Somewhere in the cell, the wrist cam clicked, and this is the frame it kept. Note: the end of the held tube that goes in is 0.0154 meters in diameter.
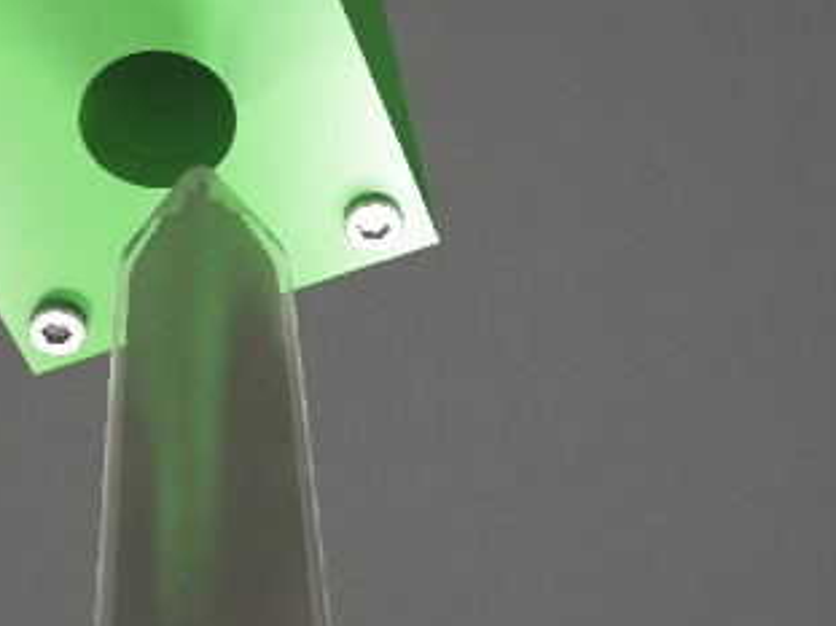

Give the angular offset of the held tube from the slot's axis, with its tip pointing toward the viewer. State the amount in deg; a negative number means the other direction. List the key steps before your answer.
If it were straight, the held tube would be seen about 33° from end-on
It's seen about 37° from end-on
Its tail end leans 37 - 33 = 4° away from the viewer, so its tip points toward the viewer
=> 4
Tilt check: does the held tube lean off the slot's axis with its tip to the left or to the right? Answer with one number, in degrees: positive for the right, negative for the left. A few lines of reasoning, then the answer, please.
Tip at (200, 182)
30 mm back along its center line: (207, 418)
If it were straight, that would be at (191, 398)
The difference has a component of 17.9 px to the right
At about 12.98 px/mm, that's 17.9 / 12.98 = 1.4 mm
Its tail end leans asin(1.4 / 30) = 3° that way, so its tip points to the left
=> -3
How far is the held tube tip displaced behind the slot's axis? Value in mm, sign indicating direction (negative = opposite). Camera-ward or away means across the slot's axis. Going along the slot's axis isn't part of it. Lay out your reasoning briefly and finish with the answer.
Tip at (200, 182), slot at (157, 121)
Gap along the axis ≈ 7.1 mm
Pushed straight in, it lands at (202, 143)
Its miss has a component of 19.4 px away from the viewer
Scale that way ≈ 8.51 px/mm
Offset = 19.4 / 8.51 = 2.3 mm
=> 2.3
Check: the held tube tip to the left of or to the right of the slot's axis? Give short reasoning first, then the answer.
Tip at (200, 182), slot at (157, 121)
Gap along the axis ≈ 7.1 mm
Pushed straight in, it lands at (202, 143)
Its miss has a component of 46.4 px to the right
Scale that way ≈ 9.84 px/mm
Offset = 46.4 / 9.84 = 4.7 mm
=> right
